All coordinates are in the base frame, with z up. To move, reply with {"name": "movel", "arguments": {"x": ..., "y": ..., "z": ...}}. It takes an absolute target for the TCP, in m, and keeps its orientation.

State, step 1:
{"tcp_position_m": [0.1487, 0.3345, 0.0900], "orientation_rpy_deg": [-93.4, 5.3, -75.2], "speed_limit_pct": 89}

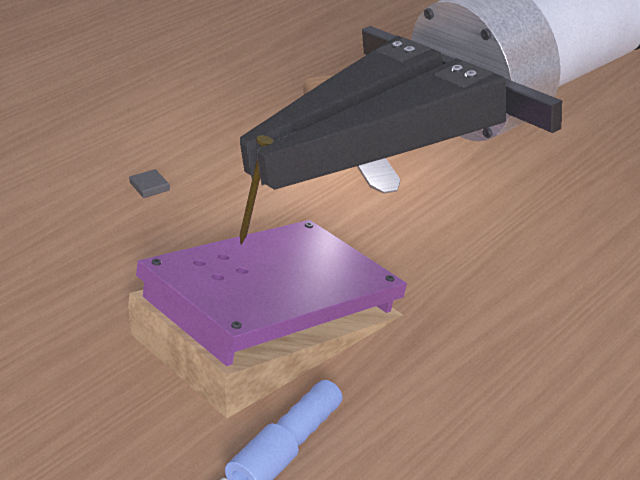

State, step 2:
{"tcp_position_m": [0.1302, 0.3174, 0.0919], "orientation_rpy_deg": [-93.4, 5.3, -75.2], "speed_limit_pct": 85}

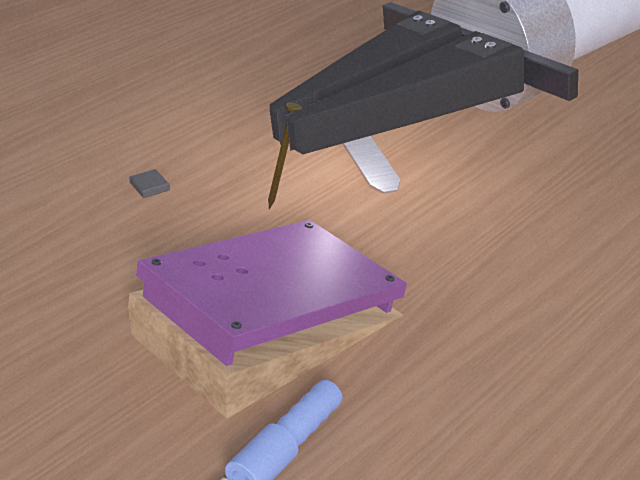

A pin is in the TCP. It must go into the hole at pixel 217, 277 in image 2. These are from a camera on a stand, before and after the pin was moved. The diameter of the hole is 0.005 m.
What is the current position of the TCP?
[0.1302, 0.3174, 0.0919]
